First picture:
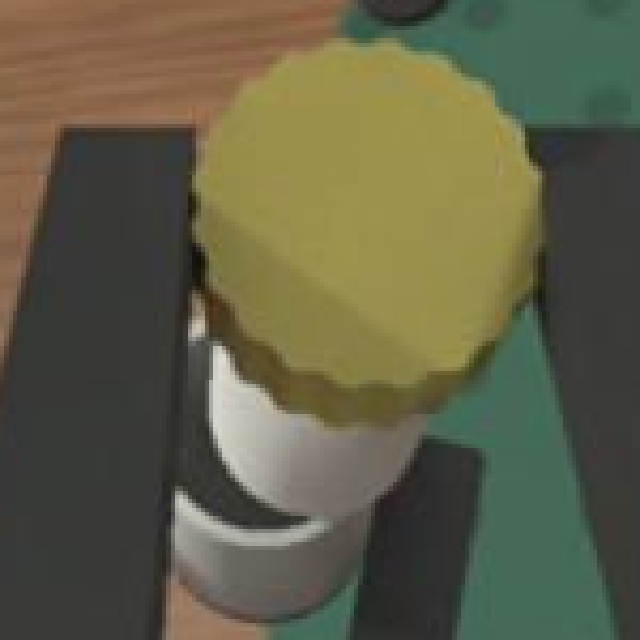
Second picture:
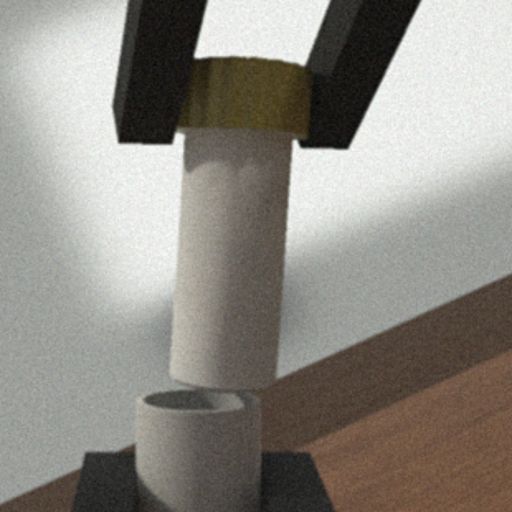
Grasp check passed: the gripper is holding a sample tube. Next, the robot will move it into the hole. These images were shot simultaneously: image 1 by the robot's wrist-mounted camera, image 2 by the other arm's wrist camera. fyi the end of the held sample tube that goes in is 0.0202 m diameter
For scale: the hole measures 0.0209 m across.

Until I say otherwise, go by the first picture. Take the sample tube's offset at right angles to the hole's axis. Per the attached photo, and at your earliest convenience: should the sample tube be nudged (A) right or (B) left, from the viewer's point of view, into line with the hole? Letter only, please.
B
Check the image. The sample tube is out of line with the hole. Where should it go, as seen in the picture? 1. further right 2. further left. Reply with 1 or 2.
2
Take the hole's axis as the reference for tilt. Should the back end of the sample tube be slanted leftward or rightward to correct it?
It should be slanted leftward.
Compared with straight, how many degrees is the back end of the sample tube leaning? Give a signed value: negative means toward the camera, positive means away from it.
-5.0°
